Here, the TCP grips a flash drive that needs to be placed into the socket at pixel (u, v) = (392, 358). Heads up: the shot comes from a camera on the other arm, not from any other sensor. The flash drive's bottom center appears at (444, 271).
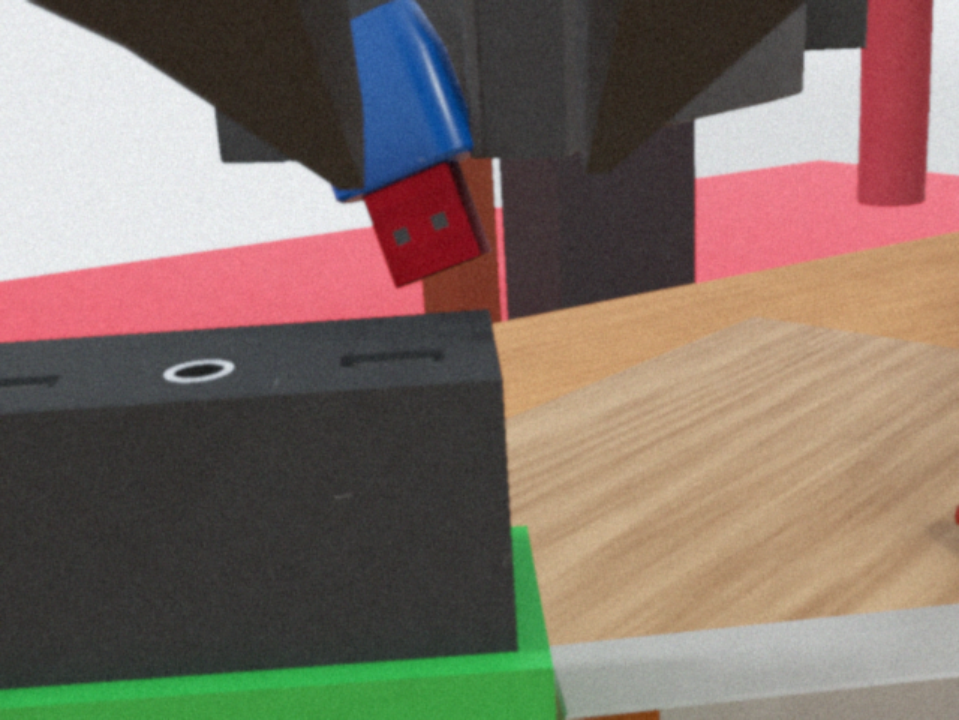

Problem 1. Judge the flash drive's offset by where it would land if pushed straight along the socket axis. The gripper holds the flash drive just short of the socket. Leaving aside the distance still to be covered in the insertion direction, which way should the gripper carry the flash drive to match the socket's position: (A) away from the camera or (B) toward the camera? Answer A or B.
B

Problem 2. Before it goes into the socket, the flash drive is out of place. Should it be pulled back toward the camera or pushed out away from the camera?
Pulled back

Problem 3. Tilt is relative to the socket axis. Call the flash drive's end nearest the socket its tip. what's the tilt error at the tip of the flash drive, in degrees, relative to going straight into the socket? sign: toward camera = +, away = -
+15°

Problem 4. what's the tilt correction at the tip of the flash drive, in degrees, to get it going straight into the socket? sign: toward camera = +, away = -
-15°

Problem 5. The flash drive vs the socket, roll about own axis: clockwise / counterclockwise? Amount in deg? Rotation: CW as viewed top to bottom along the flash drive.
clockwise, 21°

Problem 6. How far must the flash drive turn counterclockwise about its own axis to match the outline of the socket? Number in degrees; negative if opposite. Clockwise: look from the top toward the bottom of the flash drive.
+21

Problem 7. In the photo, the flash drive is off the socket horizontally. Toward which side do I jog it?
The left side

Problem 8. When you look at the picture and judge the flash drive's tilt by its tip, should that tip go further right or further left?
The tip should go further left.

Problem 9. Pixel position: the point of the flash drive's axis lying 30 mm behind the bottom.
(357, 36)

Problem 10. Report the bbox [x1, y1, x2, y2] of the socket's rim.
[338, 348, 444, 367]

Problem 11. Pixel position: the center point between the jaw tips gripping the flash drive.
(377, 67)

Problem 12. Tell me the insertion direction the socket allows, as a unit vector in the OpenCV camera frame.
[0.06, 0.95, 0.29]

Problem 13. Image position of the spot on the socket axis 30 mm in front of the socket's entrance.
(370, 101)

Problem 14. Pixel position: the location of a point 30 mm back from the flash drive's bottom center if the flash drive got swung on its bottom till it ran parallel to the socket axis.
(426, 14)

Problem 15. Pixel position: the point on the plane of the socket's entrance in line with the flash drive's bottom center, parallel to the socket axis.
(449, 342)

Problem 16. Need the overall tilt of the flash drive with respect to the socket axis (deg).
21°

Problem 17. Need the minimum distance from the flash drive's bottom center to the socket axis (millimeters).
8.6 mm
